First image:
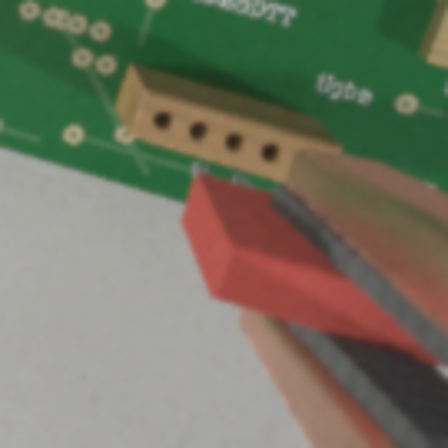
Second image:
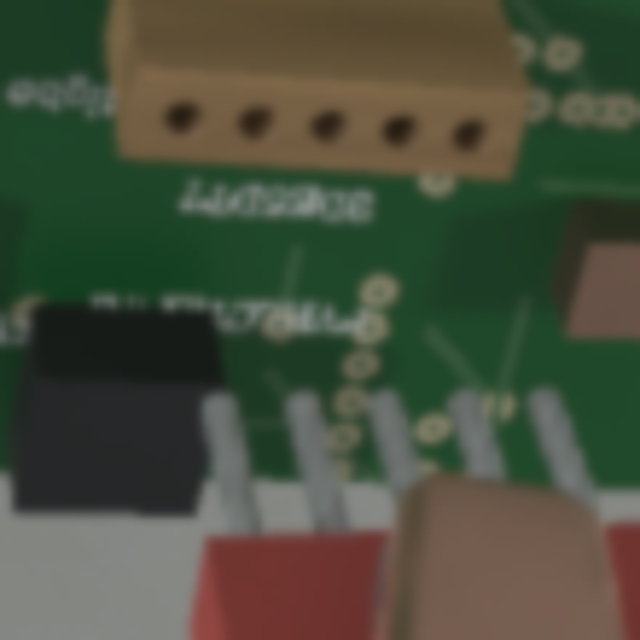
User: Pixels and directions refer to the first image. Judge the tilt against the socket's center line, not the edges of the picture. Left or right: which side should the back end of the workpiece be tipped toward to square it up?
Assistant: Right

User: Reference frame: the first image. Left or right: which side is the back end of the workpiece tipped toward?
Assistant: Left

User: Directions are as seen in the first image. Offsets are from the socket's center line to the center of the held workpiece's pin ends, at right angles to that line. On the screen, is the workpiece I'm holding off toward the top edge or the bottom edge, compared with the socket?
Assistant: top

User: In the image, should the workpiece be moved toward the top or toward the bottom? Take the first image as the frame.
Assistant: Bottom
